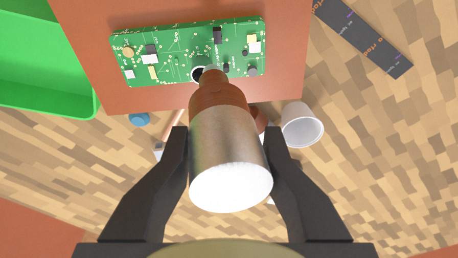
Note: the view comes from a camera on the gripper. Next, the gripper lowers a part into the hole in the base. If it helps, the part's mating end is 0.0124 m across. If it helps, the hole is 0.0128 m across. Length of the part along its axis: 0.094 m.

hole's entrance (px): [201, 75]
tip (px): [211, 70]
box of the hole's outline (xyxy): [192, 67, 210, 83]
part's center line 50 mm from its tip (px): [219, 119]
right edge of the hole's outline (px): [210, 76]
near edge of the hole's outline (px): [201, 67]
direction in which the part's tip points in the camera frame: [-0.13, -0.67, 0.73]
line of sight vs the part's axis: 31°
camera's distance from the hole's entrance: 18.9 cm
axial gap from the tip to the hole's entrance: 4.8 mm
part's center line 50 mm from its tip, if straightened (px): [209, 120]
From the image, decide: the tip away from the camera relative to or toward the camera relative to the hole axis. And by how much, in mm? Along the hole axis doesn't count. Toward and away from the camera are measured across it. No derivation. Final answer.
toward, 7.7 mm
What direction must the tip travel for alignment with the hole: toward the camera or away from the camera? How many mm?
away, 7.7 mm
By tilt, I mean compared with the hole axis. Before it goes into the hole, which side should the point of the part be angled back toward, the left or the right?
It should be angled back toward the right.
